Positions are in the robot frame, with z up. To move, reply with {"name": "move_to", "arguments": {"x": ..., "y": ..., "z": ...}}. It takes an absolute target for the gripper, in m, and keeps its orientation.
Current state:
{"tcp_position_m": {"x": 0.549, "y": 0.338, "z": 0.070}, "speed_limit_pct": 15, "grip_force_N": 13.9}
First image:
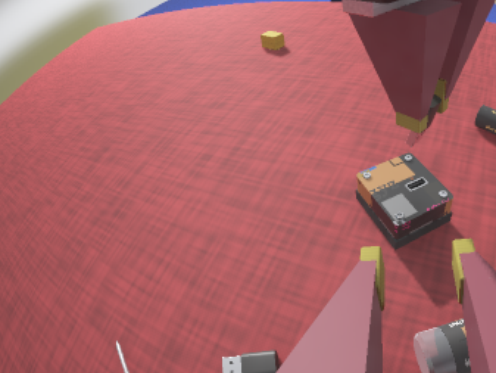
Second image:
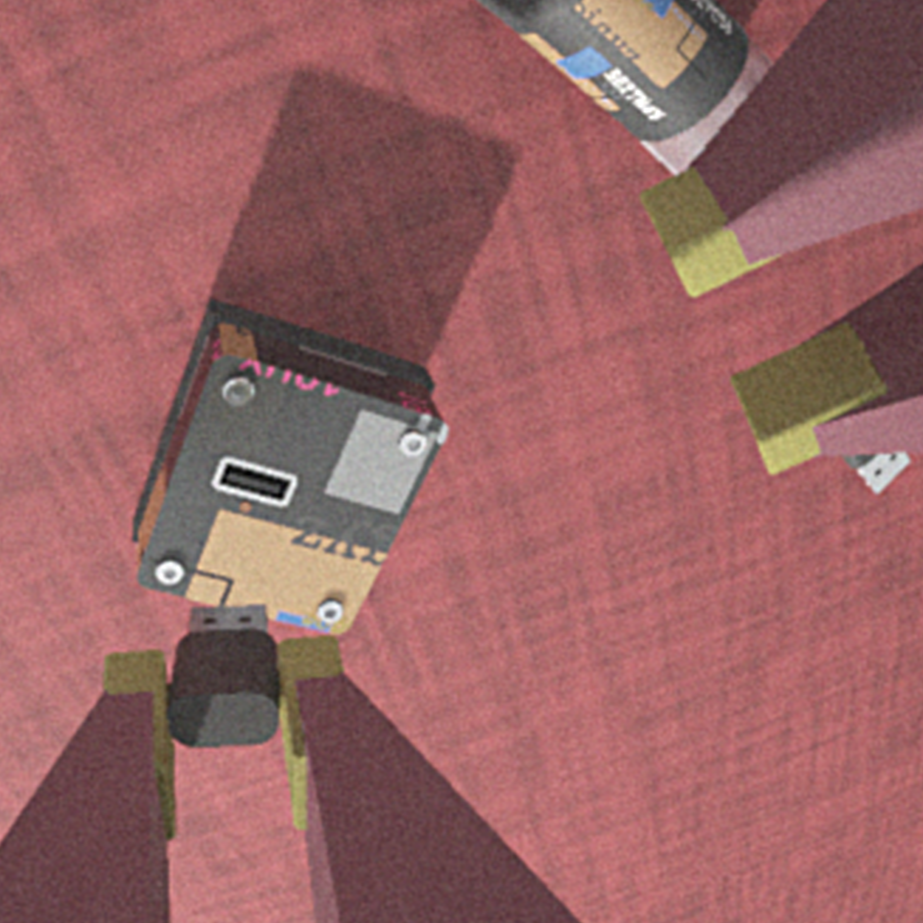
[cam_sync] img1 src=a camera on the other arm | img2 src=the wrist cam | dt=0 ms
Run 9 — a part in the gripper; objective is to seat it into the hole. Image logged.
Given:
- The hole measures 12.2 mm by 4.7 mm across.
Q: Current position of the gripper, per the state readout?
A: {"x": 0.549, "y": 0.338, "z": 0.070}

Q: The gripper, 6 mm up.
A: {"name": "move_to", "arguments": {"x": 0.549, "y": 0.338, "z": 0.076}}
